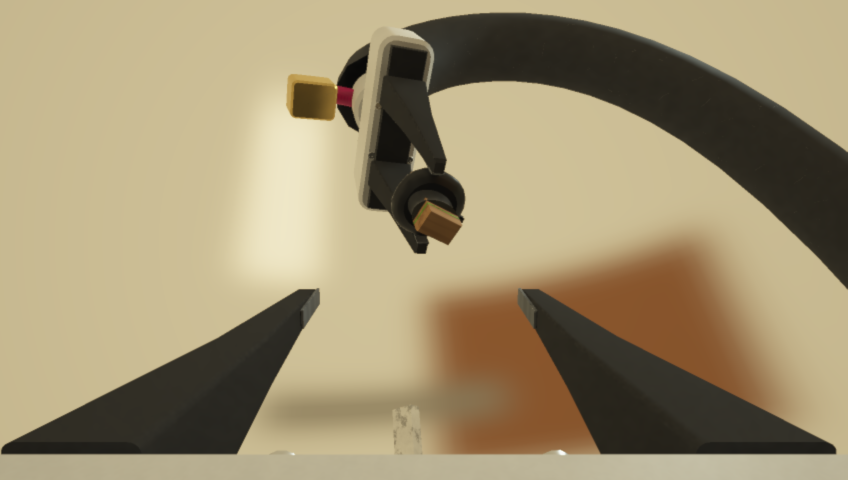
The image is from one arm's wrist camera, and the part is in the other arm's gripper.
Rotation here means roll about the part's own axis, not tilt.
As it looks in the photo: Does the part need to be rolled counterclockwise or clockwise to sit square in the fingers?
Counterclockwise
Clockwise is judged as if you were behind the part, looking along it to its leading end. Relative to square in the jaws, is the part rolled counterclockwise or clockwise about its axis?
Counterclockwise
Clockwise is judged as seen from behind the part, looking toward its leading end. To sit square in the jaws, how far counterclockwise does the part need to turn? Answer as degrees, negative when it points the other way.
-22
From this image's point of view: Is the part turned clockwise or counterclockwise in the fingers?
Clockwise
